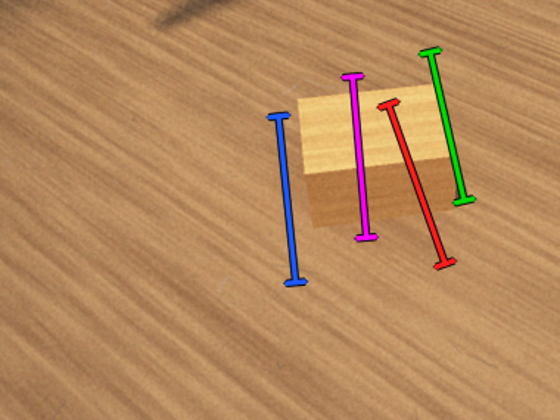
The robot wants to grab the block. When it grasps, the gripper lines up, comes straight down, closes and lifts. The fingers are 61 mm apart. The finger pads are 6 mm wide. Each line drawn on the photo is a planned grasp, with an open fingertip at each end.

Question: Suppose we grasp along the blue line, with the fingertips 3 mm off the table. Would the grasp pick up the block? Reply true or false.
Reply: false
